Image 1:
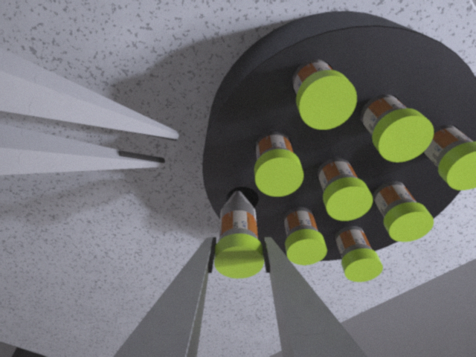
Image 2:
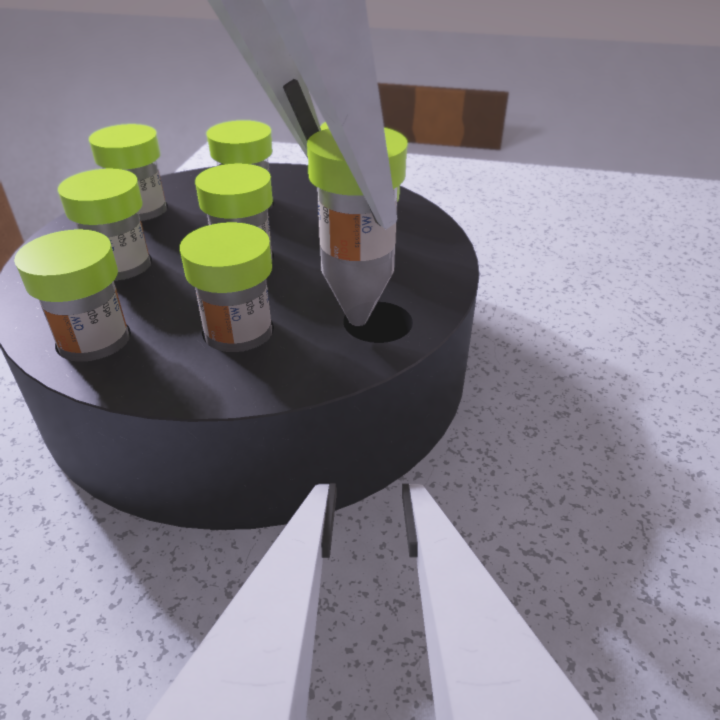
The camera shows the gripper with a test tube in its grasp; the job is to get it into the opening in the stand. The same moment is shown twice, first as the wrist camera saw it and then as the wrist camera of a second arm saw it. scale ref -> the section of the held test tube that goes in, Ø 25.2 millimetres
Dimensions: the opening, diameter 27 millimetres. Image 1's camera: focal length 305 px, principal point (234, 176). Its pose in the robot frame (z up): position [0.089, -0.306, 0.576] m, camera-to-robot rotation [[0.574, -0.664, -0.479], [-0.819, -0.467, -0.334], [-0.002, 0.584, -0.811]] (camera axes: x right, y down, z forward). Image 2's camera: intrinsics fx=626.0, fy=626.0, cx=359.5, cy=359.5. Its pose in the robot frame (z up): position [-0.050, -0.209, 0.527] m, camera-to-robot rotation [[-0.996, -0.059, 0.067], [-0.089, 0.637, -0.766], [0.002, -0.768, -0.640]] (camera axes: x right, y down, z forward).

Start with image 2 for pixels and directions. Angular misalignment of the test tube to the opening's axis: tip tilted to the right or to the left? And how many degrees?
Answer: 0°
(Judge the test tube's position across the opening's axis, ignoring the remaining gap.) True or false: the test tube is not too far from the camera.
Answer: True
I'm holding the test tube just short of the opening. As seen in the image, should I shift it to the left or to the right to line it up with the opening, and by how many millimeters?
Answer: To the right, 8 mm
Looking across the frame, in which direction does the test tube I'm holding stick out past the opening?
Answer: To the left.
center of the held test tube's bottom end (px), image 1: (237, 194)
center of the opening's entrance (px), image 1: (242, 199)
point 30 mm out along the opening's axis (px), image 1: (243, 225)
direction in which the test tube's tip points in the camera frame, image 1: [0.00, -0.58, 0.81]
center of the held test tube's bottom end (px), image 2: (357, 320)
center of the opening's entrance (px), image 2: (378, 321)
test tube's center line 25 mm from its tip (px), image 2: (357, 261)
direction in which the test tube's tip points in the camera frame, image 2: [0.00, 0.77, 0.64]
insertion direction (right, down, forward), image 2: [0.00, 0.77, 0.64]
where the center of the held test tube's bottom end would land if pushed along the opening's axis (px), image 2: (357, 335)
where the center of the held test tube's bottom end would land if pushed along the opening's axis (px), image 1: (237, 188)
